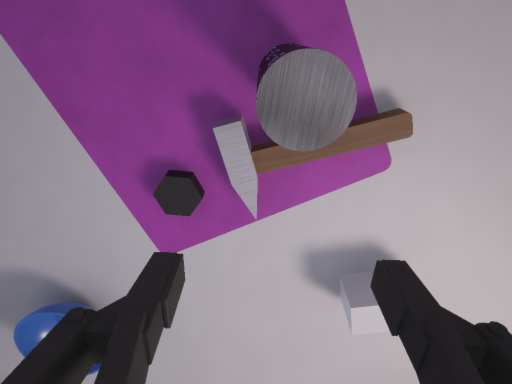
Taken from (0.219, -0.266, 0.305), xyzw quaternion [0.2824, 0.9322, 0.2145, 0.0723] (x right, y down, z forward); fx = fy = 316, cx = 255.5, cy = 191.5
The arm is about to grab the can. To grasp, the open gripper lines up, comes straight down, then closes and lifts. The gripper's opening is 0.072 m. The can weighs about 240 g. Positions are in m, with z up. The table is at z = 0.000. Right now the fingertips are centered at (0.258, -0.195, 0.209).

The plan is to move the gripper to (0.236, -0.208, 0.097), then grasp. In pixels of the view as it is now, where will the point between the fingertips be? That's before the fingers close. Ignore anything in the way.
(288, 131)

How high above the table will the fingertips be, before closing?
0.097 m

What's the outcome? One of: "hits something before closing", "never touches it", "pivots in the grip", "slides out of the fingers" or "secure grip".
slides out of the fingers
